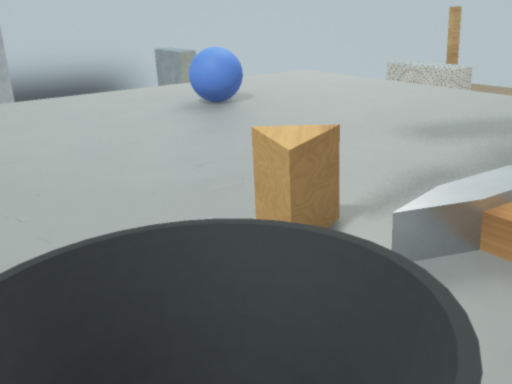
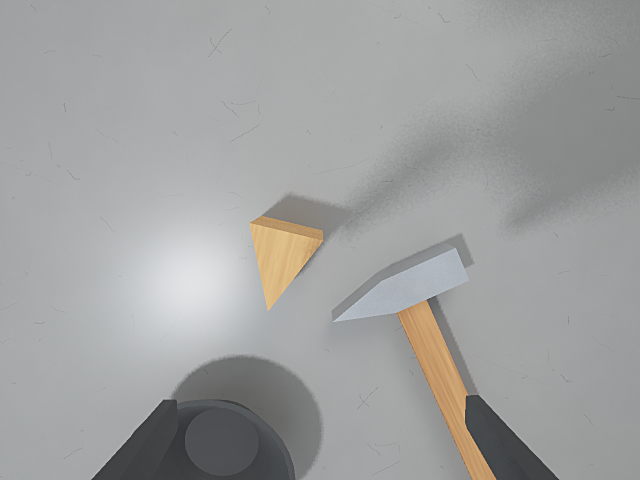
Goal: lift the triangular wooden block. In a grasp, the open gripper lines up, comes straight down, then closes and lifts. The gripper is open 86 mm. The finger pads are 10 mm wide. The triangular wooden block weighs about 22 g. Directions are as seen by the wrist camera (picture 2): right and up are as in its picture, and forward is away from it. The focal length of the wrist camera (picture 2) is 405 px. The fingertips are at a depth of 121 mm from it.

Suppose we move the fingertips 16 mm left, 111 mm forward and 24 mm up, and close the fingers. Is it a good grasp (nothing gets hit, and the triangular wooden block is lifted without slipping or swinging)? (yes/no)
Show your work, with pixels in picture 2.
Open fingertips: (217, 288) and (367, 286)
Their height above the table: 24 mm
Way in: clear.
The fingers overlap it by 19 mm from their tips.
Width at the pads: 10 mm
Once gripped, the pads press on it about 25° from head-on.
Weight: about 22 g
Center of mass: (283, 251), 21 mm horizontally from the middle of where it's gripped
The pads can hold that.
Answer: yes

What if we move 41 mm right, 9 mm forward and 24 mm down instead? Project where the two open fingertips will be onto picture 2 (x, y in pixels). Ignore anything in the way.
(314, 476) and (582, 472)

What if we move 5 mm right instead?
(193, 412) and (481, 408)

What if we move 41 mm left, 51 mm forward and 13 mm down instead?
(124, 390) and (326, 387)

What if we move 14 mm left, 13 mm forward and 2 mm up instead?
(147, 390) and (407, 386)

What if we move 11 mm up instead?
(177, 376) and (465, 372)

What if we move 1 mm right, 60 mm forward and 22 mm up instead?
(226, 307) and (419, 304)

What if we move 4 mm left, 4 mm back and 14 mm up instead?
(158, 370) and (455, 366)
